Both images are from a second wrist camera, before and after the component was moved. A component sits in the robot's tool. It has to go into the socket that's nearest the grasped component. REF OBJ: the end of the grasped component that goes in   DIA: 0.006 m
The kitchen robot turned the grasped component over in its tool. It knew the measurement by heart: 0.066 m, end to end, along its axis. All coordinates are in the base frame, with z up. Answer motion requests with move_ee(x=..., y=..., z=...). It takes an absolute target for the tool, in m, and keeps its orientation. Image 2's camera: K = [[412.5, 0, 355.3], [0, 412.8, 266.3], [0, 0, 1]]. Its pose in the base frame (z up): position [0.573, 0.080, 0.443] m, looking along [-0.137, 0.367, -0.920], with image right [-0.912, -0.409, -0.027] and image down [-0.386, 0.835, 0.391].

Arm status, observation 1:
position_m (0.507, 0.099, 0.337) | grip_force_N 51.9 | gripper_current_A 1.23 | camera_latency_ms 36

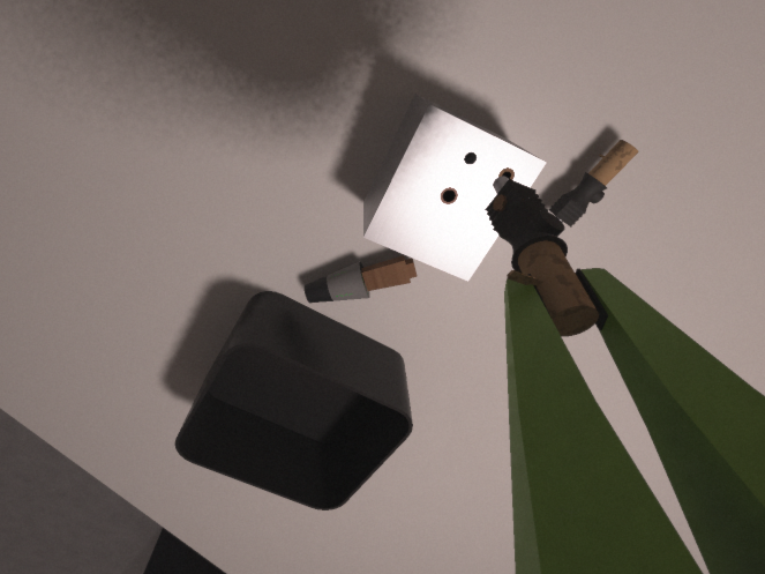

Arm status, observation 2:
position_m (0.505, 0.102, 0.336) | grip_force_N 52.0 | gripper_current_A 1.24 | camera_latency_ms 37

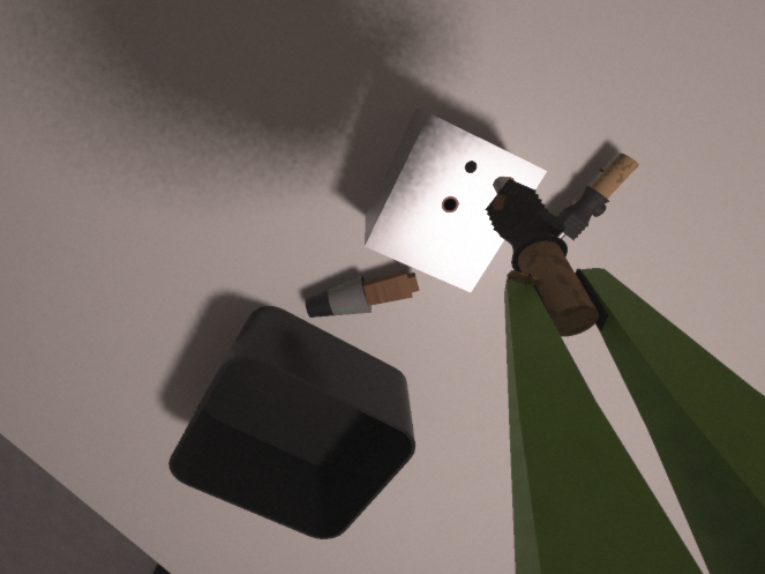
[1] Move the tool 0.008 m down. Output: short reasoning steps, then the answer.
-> Now at (0.505, 0.102, 0.336)
Move by (0.000, 0.000, -0.008)
x: 0.505 + 0.000 = 0.505
y: 0.102 + 0.000 = 0.102
z: 0.336 - 0.008 = 0.328
Answer: move_ee(x=0.505, y=0.102, z=0.328)
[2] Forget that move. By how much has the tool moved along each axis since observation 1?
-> (-0.002, 0.003, -0.001)
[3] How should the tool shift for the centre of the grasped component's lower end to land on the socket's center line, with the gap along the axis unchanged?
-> move_ee(x=0.502, y=0.104, z=0.336)
